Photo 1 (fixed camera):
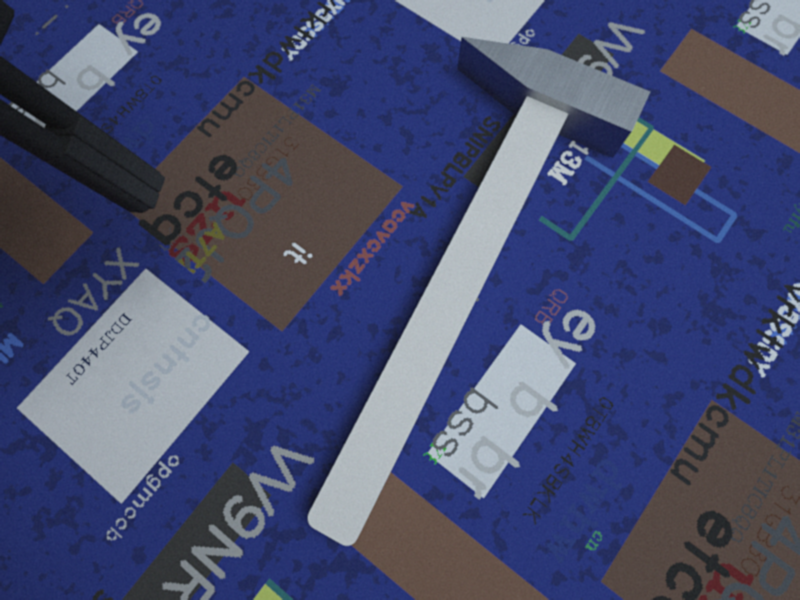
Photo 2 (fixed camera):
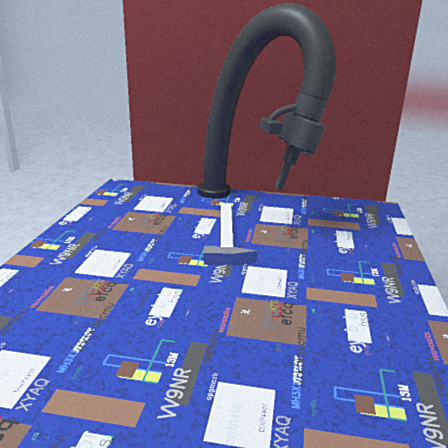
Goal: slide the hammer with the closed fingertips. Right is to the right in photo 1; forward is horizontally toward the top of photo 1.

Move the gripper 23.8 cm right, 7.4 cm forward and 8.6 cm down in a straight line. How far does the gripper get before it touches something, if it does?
About 22.5 cm
